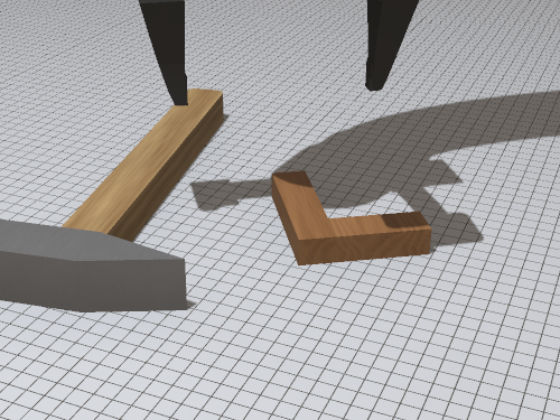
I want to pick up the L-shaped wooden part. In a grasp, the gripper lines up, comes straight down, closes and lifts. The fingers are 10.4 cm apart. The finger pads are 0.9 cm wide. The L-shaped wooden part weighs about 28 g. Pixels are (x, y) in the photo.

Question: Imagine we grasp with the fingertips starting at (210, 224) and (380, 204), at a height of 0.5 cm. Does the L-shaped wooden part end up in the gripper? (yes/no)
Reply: yes
